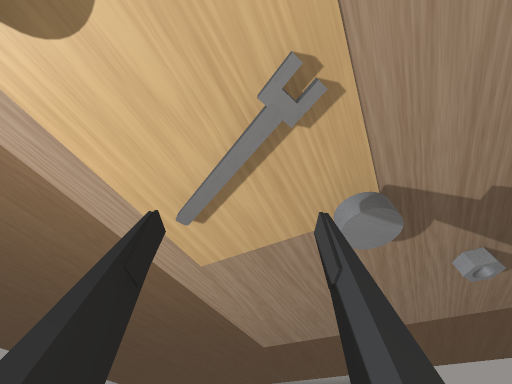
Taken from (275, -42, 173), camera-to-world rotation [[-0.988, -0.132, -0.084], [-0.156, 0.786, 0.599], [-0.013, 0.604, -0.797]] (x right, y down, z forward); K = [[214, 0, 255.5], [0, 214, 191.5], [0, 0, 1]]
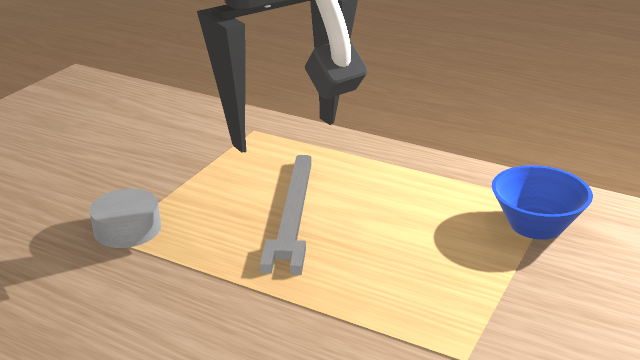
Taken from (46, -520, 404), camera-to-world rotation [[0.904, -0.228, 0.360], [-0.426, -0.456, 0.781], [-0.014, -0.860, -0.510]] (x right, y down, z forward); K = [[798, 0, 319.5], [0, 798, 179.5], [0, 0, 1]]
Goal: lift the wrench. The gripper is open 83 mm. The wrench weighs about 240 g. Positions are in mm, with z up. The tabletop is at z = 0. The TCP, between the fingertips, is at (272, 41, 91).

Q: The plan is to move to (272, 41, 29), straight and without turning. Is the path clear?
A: Yes

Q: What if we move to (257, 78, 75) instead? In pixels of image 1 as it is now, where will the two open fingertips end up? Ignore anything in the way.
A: (197, 244) and (315, 245)

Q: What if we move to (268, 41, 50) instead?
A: (189, 180) and (309, 181)

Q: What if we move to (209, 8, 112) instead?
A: (297, 219) and (509, 221)

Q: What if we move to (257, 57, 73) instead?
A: (198, 221) and (325, 223)

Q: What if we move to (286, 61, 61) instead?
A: (160, 209) and (279, 210)

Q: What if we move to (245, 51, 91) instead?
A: (213, 238) and (357, 239)

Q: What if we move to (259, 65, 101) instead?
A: (185, 265) and (329, 267)

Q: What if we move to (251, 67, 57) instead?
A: (211, 216) and (322, 217)
